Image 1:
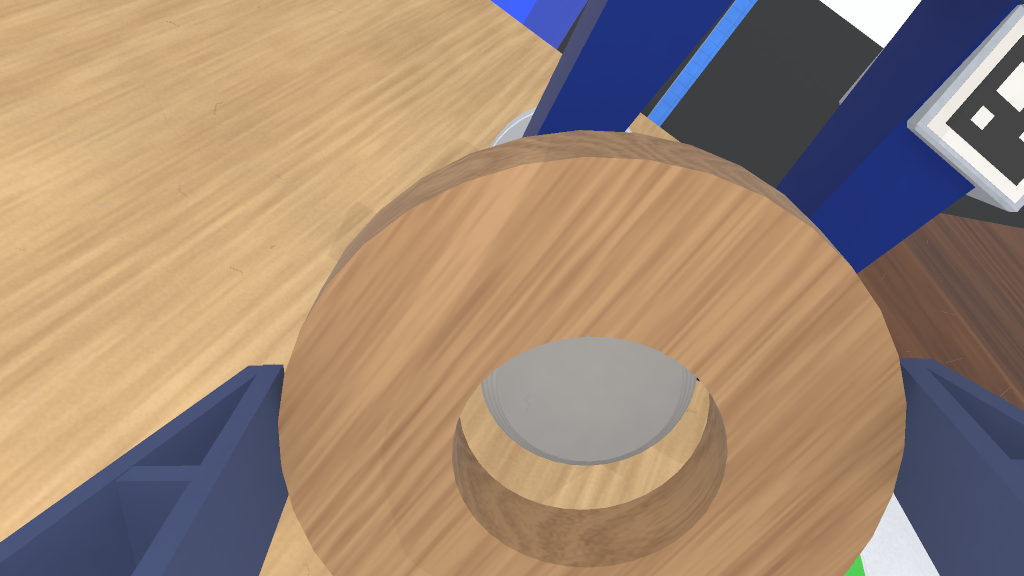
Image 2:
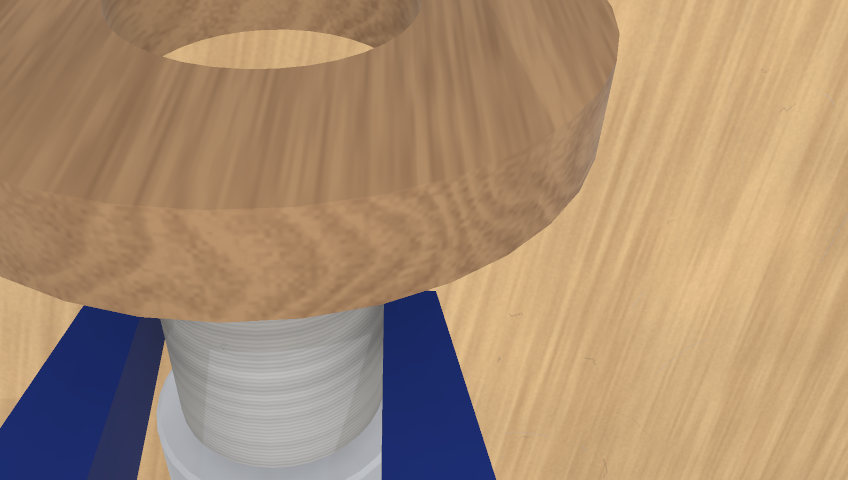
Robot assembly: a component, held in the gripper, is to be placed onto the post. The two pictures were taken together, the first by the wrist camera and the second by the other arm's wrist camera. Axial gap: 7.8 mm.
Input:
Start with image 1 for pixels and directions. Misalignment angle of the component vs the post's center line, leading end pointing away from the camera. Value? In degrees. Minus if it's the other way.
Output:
0
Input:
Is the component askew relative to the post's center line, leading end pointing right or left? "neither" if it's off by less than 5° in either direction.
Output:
neither
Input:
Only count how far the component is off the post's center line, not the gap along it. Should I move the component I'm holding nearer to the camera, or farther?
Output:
I should move it farther.
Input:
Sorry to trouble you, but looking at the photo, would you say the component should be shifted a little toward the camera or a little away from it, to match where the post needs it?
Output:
away
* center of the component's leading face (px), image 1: [583, 407]
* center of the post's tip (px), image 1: [589, 383]
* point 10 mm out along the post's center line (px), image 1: [595, 432]
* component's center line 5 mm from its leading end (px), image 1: [586, 434]
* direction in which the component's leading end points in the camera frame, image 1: [0.02, -0.40, 0.91]
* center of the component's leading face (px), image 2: [274, 92]
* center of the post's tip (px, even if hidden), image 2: [261, 159]
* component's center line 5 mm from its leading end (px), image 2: [269, 41]
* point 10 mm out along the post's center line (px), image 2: [251, 67]
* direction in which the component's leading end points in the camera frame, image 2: [-0.05, 0.76, 0.64]
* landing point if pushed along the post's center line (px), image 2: [280, 163]
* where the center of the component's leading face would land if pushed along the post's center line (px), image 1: [579, 371]
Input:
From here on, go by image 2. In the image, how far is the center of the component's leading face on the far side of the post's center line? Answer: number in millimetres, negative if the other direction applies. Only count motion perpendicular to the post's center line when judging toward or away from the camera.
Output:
-0.9
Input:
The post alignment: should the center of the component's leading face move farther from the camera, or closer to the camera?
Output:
farther
